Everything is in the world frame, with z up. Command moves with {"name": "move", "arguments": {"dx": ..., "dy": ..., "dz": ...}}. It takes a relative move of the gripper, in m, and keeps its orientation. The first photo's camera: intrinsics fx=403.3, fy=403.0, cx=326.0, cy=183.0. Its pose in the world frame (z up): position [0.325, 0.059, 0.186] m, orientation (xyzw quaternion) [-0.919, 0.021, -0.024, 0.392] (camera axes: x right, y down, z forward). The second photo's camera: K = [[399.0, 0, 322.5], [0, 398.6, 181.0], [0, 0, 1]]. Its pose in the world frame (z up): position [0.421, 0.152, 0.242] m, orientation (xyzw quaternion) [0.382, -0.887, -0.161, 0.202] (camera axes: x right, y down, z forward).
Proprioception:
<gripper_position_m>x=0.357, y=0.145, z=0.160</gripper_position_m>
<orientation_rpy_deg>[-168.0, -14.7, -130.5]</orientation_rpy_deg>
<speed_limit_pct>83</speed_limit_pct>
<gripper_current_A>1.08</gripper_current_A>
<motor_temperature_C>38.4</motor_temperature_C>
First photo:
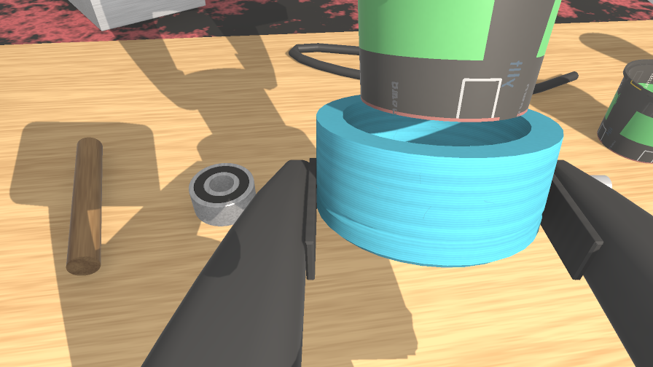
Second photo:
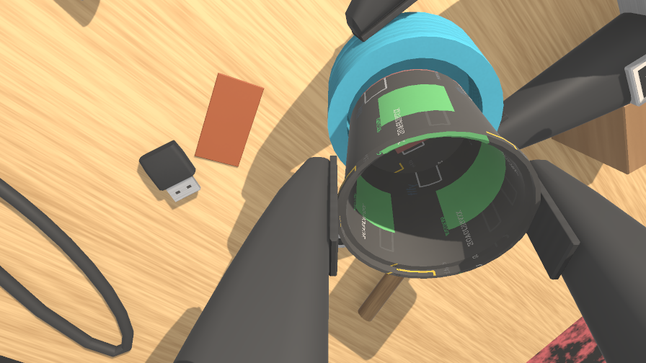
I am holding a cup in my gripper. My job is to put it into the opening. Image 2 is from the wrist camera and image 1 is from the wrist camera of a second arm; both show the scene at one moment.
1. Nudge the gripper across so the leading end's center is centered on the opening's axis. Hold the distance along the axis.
{"name": "move", "arguments": {"dx": -0.002, "dy": -0.001, "dz": 0.000}}

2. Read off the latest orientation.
[-168.0, -14.7, -130.5]
